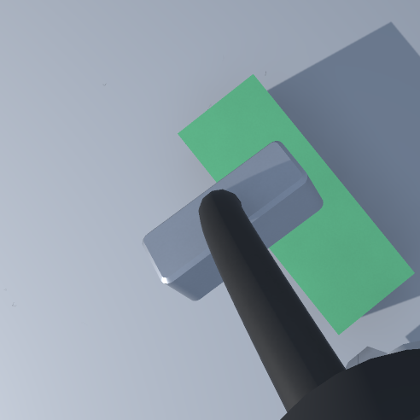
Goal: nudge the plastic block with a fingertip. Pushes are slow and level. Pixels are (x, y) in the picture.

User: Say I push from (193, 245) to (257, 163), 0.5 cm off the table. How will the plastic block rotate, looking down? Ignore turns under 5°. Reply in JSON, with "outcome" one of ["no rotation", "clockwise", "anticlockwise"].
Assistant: {"outcome": "clockwise"}
